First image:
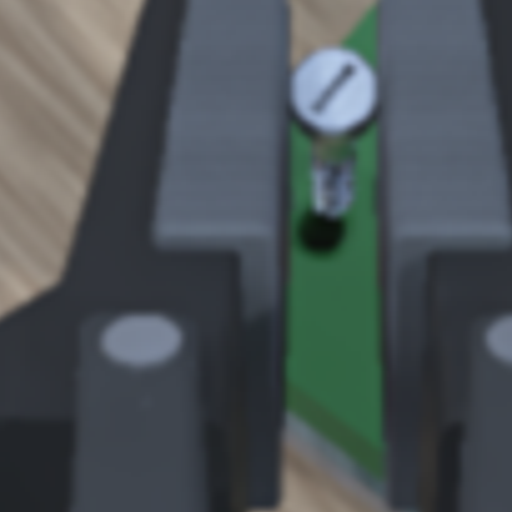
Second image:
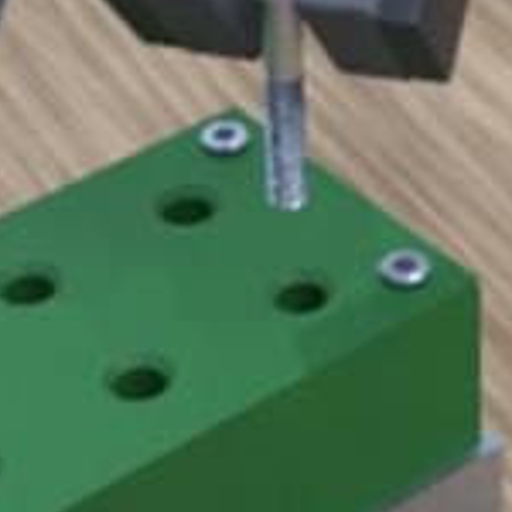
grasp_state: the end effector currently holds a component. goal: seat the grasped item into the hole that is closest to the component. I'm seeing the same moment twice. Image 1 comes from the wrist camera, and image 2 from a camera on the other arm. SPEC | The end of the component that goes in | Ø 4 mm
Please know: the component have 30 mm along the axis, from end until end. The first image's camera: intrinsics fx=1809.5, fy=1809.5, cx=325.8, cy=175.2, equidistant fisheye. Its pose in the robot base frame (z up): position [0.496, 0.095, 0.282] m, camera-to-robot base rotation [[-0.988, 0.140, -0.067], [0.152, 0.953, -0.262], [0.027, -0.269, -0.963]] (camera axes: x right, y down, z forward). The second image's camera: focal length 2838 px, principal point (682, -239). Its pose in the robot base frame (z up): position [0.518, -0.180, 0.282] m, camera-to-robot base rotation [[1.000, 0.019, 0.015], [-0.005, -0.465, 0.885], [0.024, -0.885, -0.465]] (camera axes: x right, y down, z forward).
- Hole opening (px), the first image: (321, 227)
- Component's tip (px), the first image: (333, 194)
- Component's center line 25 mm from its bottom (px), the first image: (333, 108)
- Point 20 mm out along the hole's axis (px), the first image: (327, 175)
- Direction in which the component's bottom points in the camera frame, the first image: [0.00, 0.30, 0.95]
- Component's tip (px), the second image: (287, 196)
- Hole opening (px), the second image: (300, 291)
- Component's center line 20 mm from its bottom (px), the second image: (283, 32)
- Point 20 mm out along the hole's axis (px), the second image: (293, 129)
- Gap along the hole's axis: 12 mm
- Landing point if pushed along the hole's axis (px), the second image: (291, 292)
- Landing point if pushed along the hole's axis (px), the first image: (330, 224)
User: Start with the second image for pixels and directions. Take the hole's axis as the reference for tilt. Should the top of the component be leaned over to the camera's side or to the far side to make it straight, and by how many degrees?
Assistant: To the far side, 2 degrees.
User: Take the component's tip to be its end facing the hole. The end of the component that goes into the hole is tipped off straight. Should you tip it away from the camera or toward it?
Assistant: toward
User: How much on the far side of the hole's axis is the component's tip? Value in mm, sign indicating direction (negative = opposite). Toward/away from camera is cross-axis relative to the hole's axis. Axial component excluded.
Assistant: 0
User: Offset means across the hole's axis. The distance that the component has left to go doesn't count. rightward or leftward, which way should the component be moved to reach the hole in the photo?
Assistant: rightward
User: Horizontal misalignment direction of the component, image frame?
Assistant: left
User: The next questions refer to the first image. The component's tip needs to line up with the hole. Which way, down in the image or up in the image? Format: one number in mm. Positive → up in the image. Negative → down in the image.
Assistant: 0
